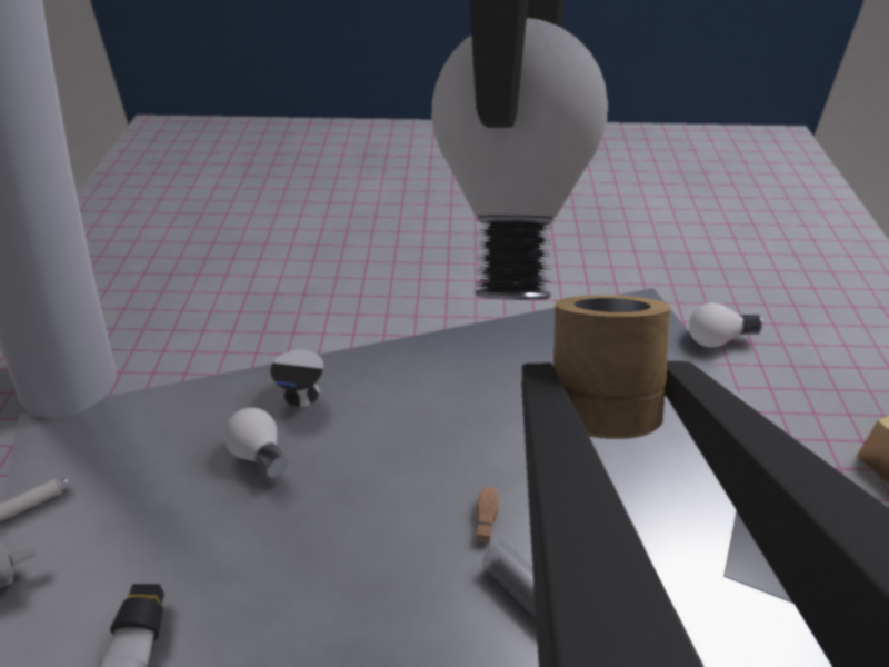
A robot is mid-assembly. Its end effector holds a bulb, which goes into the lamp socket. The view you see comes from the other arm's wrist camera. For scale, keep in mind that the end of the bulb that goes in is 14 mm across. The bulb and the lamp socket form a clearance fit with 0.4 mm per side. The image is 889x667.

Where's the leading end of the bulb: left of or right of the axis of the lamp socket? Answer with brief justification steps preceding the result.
Leading end at [512, 297], lamp socket at [611, 304]
Gap along the axis ≈ 4.2 mm
Pushed straight in, it lands at [512, 320]
Its miss has a component of 98.8 px left
Scale that way ≈ 5.45 px/mm
Offset = 98.8 / 5.45 = 18.1 mm
Final answer: Left
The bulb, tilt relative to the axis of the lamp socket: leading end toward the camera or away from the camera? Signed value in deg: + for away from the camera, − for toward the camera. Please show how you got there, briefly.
Leading end at [512, 297]
30 mm back along its center line: [518, 121]
If it were straight, that would be at [515, 119]
The difference has a component of 1.7 px away from the camera
At about 0.52 px/mm, that's 1.7 / 0.52 = 3.3 mm
Its rear end leans asin(3.3 / 30) = 6° that way, so its leading end points toward the camera
Final answer: -6
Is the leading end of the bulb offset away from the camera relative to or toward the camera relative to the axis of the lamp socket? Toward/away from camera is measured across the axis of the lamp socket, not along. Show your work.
Leading end at [512, 297], lamp socket at [611, 304]
Gap along the axis ≈ 4.2 mm
Pushed straight in, it lands at [512, 320]
Its miss has a component of 18.2 px toward the camera
Scale that way ≈ 1.07 px/mm
Offset = 18.2 / 1.07 = 17.0 mm
Final answer: Toward
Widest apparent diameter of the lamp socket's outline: 78 px
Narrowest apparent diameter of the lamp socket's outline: 14 px
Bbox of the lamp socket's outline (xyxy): [573, 297, 650, 312]
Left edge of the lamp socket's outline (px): [573, 303]
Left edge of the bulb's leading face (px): [474, 296]
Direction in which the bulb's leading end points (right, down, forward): [-0.02, 0.99, 0.12]
